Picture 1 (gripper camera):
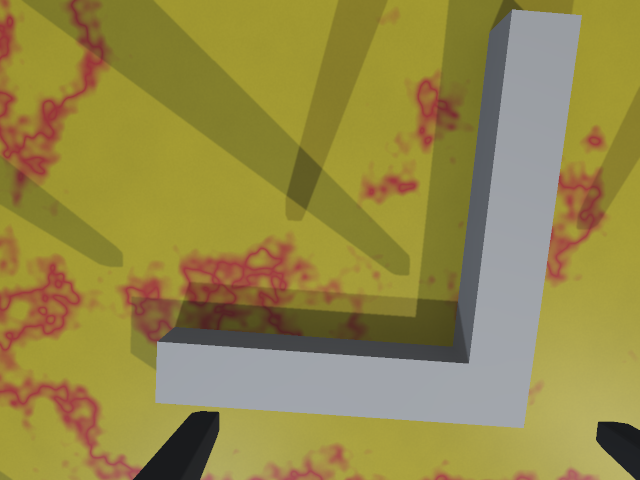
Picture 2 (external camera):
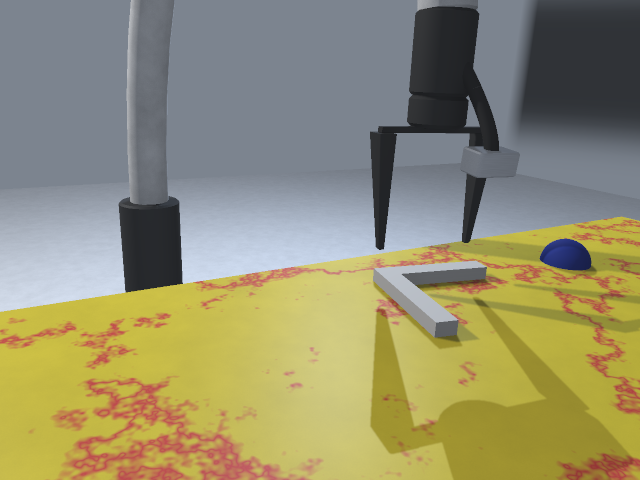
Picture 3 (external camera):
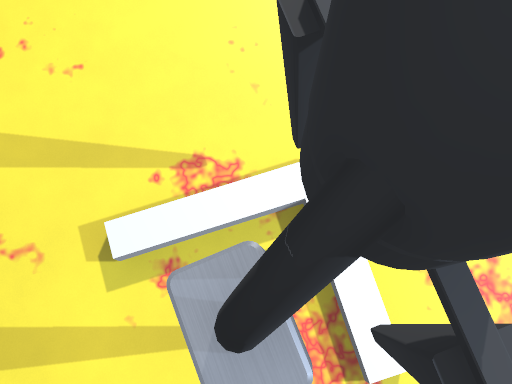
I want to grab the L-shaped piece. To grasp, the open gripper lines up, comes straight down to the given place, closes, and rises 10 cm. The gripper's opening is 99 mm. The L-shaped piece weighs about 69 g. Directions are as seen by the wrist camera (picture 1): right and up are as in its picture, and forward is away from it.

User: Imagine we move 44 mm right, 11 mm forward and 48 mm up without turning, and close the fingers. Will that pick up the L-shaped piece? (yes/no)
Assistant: no
